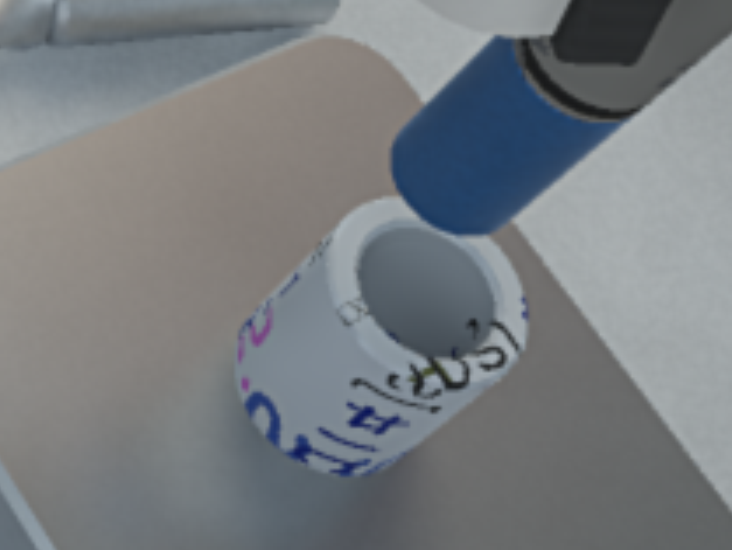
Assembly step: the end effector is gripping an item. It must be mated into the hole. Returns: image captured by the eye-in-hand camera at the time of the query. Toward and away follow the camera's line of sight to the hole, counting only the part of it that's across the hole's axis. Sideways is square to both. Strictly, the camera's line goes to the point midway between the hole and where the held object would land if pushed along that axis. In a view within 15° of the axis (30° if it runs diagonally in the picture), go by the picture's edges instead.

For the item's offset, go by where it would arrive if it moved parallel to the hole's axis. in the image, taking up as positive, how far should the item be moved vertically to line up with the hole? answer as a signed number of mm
-5.0 mm
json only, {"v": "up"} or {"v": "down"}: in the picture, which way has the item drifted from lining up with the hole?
{"v": "up"}
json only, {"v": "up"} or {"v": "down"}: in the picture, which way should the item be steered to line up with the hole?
{"v": "down"}
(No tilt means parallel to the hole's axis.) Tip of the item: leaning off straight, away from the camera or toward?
Away
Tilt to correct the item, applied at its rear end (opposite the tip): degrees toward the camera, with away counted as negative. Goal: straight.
-4°
